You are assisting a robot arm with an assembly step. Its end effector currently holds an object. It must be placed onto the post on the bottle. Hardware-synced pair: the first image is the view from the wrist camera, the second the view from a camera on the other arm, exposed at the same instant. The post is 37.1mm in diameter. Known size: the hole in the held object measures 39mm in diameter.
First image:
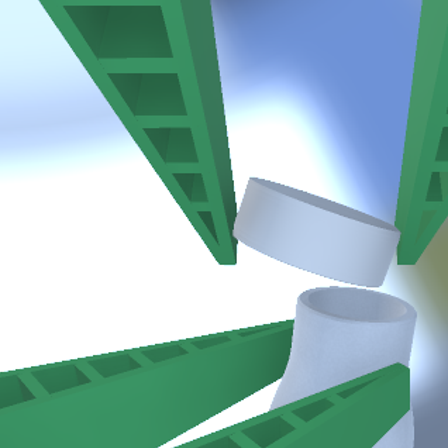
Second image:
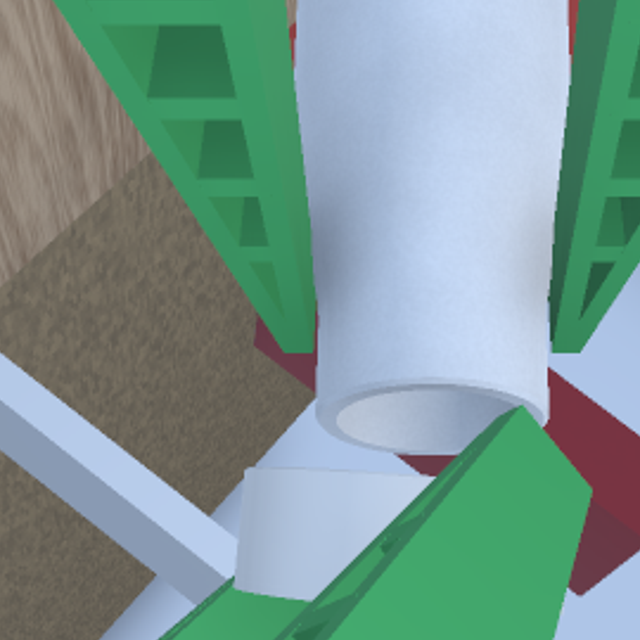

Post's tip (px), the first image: [357, 303]
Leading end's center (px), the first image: [307, 257]
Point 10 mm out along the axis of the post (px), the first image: [361, 271]
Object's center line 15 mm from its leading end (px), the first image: [325, 206]
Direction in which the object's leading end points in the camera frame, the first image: [-0.33, 0.92, 0.19]
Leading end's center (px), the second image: [408, 482]
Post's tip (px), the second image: [432, 422]
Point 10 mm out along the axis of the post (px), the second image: [432, 483]
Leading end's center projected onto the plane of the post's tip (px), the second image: [409, 367]
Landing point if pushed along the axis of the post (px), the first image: [300, 315]
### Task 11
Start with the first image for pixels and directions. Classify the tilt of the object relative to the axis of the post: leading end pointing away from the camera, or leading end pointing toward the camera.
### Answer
Toward
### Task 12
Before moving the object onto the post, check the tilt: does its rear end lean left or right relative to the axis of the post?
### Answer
Right
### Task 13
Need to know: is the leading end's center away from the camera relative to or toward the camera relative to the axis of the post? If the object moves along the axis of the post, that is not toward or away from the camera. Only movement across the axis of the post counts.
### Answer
Toward
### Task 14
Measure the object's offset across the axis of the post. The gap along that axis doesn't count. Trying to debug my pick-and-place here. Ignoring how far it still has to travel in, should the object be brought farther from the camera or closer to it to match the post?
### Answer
Farther
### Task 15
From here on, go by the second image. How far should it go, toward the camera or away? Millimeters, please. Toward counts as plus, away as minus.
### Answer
-24 mm
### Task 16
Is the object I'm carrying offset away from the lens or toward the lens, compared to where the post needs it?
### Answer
It's offset toward the lens.
